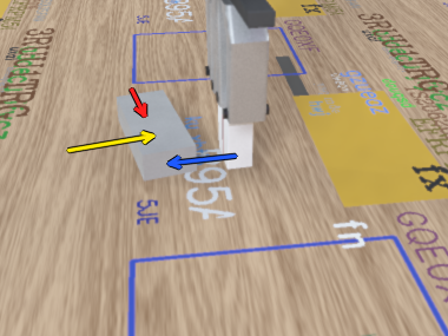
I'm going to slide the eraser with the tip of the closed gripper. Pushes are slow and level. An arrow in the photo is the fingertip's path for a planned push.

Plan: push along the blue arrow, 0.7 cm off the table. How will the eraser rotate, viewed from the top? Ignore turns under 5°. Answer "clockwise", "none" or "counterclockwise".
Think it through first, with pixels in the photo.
The push goes from (235, 156) to (169, 163).
In the photo, it goes mostly left.
The center of mass is at (154, 131).
The push's line passes below the center of mass.
Pushing left, below the center of mass, turns it clockwise.
Answer: clockwise
